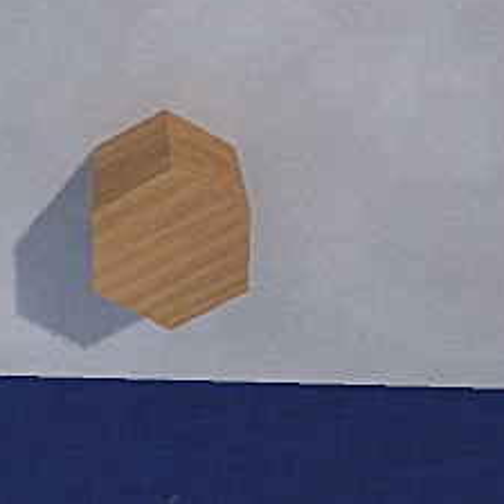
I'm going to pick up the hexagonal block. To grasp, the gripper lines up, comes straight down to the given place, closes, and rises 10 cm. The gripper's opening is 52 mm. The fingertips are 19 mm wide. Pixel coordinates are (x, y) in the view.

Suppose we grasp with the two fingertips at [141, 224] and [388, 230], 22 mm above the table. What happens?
A finger hits the hexagonal block on the way in.
